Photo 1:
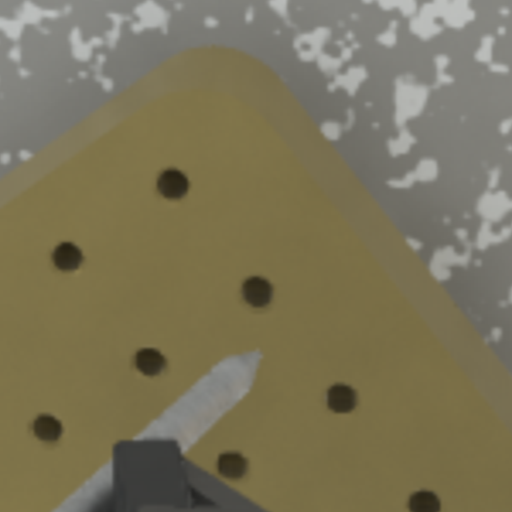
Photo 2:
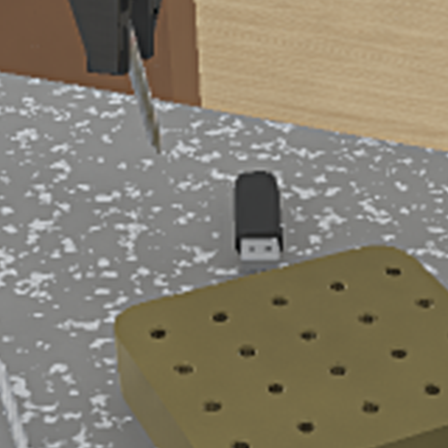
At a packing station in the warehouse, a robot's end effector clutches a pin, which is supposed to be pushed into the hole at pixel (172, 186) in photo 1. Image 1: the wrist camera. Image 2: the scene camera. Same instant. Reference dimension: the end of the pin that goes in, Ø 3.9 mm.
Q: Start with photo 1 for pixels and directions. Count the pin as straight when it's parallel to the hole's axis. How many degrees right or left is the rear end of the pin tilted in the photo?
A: 20° left.
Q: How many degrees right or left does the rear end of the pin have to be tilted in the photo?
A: 20° right.
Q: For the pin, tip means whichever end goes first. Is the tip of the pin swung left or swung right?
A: It's swung right.
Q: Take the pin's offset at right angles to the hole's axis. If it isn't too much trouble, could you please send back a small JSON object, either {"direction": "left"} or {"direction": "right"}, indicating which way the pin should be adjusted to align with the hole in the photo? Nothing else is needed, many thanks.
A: {"direction": "left"}
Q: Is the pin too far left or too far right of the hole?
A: right
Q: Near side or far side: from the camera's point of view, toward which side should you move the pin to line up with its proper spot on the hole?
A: Far side
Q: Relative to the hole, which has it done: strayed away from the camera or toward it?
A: toward
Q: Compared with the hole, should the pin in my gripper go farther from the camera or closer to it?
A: It should go farther from the camera.
